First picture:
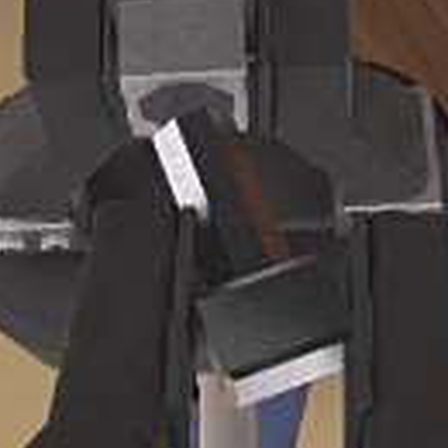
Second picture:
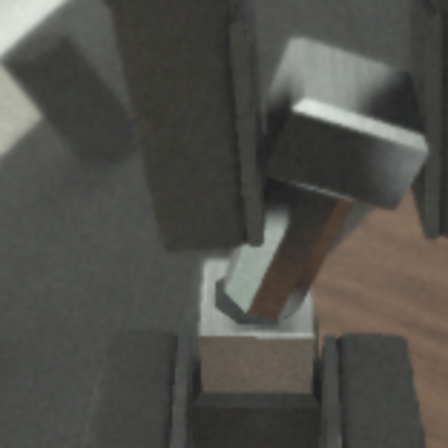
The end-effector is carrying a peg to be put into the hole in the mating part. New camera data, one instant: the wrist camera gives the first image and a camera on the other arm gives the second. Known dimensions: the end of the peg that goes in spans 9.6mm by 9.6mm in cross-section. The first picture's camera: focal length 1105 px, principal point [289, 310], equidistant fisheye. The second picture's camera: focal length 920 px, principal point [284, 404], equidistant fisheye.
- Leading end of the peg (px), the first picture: [191, 129]
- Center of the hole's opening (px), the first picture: [186, 106]
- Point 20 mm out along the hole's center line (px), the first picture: [191, 267]
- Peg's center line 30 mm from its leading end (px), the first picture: [285, 362]
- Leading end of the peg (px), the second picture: [261, 291]
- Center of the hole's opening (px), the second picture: [257, 294]
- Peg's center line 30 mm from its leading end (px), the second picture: [355, 96]
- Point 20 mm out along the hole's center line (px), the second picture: [260, 165]
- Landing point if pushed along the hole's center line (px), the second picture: [261, 303]
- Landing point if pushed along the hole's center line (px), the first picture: [191, 113]

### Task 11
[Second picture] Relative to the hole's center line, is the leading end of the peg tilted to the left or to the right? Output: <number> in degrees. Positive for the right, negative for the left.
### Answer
-18

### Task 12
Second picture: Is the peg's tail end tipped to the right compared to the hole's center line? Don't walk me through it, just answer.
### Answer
Yes

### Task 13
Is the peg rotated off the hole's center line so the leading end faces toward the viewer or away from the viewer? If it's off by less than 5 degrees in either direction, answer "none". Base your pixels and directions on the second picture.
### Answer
none

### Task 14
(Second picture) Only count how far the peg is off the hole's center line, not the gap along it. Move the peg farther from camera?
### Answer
Yes

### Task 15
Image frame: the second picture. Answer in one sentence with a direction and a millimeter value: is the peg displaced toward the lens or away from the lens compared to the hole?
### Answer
It is displaced 1.7 mm toward the lens.
